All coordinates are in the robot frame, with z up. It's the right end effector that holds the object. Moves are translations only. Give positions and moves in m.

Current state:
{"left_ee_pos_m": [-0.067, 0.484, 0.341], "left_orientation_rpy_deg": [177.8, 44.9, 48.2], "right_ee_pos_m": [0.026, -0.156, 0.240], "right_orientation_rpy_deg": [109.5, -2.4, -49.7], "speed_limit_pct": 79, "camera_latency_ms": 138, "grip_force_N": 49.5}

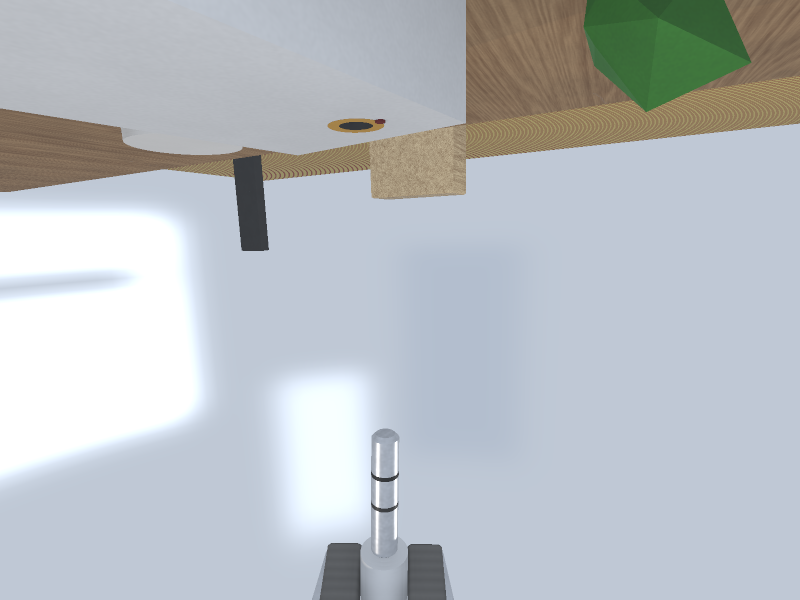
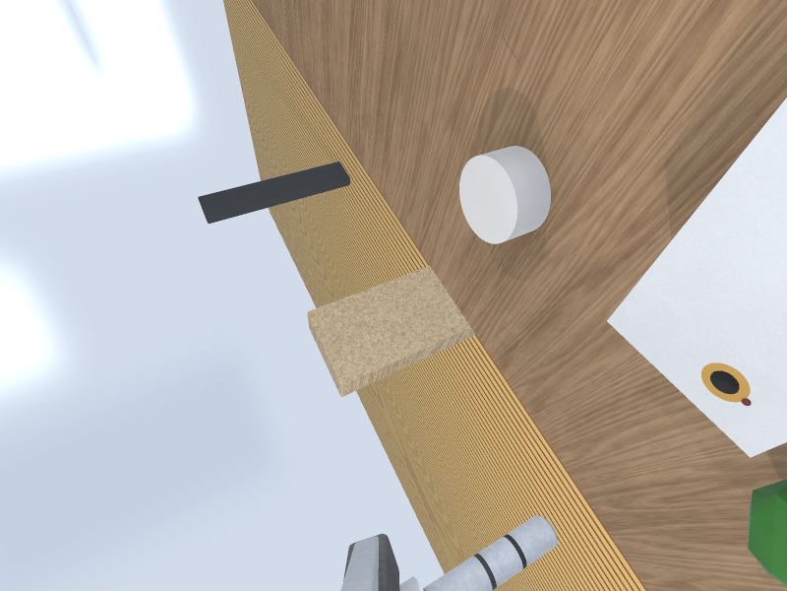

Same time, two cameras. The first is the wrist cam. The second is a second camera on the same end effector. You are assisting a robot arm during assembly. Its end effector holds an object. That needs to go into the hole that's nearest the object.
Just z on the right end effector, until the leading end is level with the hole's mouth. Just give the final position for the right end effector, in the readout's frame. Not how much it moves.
[0.026, -0.156, 0.174]

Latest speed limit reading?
79%

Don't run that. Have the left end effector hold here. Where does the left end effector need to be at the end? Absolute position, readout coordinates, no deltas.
[-0.067, 0.484, 0.341]
